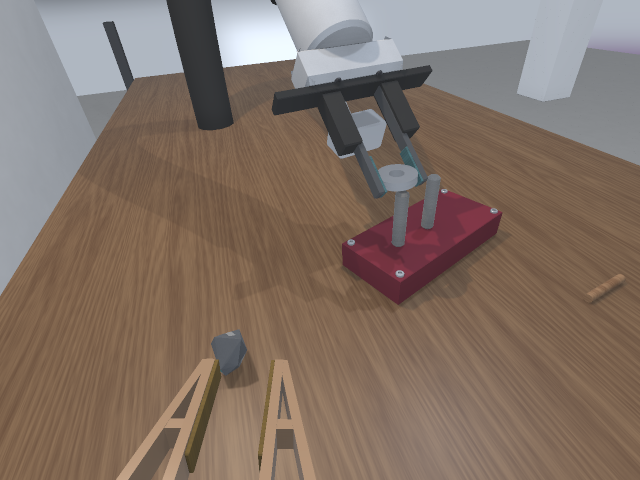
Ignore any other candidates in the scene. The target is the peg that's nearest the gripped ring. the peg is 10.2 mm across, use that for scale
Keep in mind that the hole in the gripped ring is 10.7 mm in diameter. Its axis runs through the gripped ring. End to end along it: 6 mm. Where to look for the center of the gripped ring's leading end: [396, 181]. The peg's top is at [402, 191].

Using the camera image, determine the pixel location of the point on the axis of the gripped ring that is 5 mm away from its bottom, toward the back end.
[396, 175]

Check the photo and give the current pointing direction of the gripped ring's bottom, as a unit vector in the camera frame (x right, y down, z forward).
[0.11, 0.79, 0.61]

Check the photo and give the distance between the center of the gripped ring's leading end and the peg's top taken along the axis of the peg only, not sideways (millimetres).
11 mm

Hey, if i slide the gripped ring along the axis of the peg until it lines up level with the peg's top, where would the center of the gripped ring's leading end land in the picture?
[395, 194]

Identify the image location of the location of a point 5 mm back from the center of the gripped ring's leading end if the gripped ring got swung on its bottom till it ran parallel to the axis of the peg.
[397, 174]

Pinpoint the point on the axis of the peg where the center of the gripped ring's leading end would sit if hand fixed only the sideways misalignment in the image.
[403, 178]

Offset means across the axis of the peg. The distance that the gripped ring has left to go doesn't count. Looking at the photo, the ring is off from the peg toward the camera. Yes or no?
Yes

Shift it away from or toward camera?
Away

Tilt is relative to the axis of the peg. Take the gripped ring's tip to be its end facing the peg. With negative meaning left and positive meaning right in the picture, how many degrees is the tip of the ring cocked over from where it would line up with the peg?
2.7°

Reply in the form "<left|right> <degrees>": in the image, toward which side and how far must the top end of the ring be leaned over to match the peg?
right 2.7

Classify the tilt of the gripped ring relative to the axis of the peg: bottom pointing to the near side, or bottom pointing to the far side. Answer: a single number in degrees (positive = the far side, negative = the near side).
2.1
